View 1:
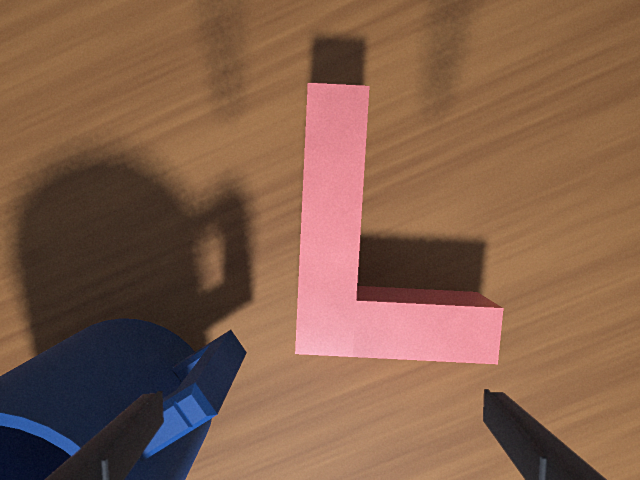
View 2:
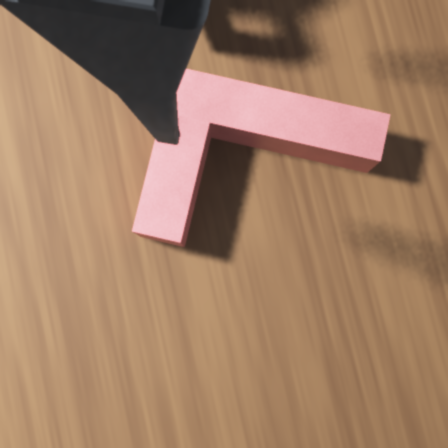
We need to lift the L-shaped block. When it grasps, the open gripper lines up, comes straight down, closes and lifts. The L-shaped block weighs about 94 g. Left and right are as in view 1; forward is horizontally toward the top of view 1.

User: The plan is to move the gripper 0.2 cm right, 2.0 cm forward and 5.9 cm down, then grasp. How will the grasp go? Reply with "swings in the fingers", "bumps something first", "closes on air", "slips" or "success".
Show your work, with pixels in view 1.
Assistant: Open fingertips: [225, 275] and [428, 273]
Their height above the table: 3.5 cm
Way in: clear.
Between the pads: nothing. They close 0.7 cm short of it.
Answer: closes on air

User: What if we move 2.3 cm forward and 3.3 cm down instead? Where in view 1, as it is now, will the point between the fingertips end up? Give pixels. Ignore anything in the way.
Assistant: [322, 280]

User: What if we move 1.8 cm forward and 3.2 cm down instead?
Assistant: [322, 299]
